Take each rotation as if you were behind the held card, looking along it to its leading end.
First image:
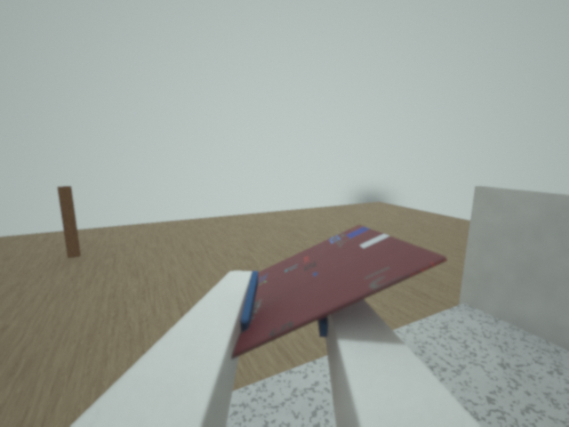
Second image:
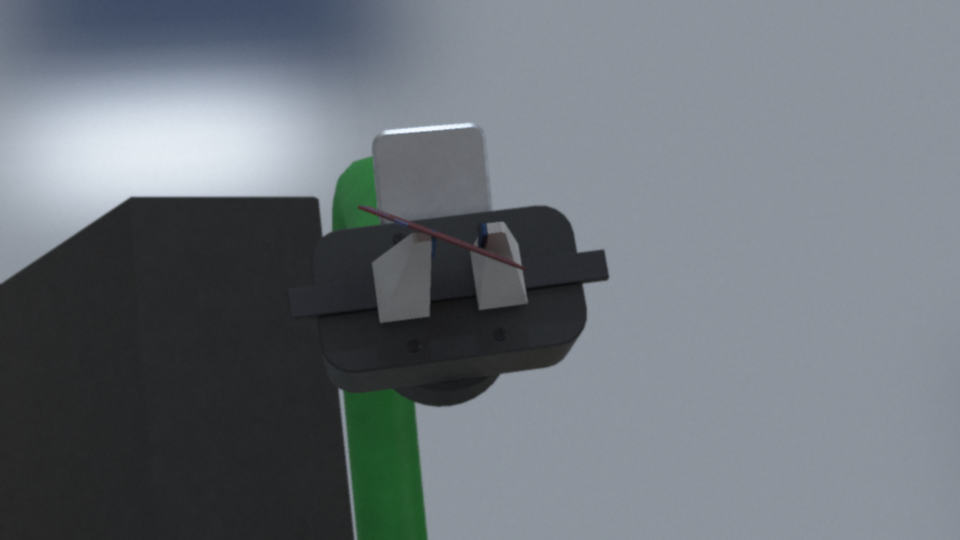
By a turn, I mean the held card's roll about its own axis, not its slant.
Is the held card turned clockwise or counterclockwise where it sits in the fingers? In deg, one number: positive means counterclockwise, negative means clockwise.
28

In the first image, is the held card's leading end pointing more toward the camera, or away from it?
Away
